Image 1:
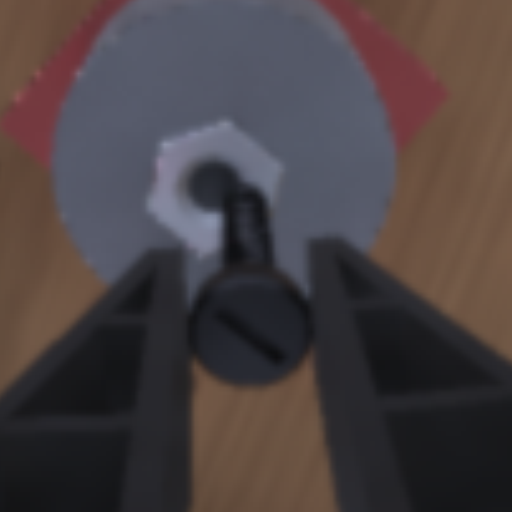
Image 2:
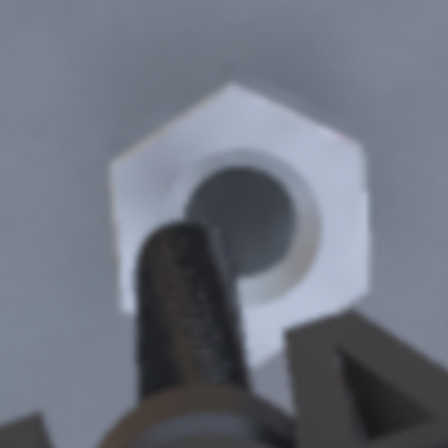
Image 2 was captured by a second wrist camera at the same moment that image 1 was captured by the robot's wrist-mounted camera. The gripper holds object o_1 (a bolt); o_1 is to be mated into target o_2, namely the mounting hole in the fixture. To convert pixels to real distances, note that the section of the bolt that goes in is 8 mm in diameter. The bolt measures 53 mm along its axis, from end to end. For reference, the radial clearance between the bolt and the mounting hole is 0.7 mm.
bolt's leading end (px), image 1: [245, 205]
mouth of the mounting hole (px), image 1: [215, 190]
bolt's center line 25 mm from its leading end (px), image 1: [247, 258]
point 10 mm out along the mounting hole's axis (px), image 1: [214, 208]
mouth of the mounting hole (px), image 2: [241, 228]
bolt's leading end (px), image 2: [183, 266]
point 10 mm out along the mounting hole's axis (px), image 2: [246, 266]
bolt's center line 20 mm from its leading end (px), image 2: [191, 353]
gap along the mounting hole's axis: 7 mm
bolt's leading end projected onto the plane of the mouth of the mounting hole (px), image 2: [181, 239]
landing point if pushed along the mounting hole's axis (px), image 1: [244, 193]
